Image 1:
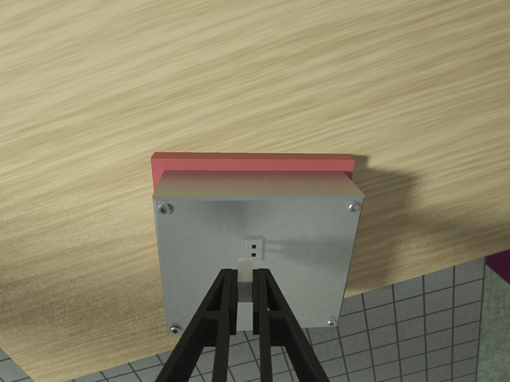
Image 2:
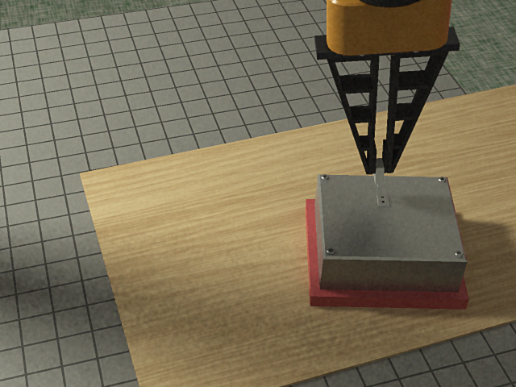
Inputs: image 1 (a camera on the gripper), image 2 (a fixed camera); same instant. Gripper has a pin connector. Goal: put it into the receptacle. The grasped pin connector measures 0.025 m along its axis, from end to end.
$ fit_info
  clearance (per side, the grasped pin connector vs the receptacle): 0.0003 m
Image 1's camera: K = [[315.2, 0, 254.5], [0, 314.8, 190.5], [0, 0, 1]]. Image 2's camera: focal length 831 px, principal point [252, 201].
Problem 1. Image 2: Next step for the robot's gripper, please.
Tilt the pin connector's rear end 5 deg right, pivoting on its leading end. Move the pin connector 5 mm right and 3 mm towards the camera. Then guide it straight in.
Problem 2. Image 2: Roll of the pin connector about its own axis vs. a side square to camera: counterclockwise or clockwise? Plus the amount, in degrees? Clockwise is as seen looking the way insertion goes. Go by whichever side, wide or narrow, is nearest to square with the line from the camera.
Hard to tell from this view: probably between 5 deg counterclockwise and 44 deg counterclockwise. I'd look again from closer, or from another side.
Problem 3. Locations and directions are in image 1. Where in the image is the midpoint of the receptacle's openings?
[254, 251]
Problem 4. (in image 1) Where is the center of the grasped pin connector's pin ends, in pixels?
[246, 254]
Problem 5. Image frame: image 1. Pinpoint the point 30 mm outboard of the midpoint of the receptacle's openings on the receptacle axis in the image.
[260, 293]
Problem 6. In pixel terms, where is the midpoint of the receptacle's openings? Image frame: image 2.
[383, 199]
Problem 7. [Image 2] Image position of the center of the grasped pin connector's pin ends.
[377, 188]
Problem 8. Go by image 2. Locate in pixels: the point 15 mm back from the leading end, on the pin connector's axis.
[378, 173]
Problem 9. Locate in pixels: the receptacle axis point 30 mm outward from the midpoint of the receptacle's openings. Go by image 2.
[388, 169]
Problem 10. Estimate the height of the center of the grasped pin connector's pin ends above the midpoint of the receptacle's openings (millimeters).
8
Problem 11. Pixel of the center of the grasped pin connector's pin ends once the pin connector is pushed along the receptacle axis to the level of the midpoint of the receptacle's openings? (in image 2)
[376, 195]
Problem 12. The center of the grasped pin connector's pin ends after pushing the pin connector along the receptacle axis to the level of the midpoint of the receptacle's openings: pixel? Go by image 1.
[244, 245]
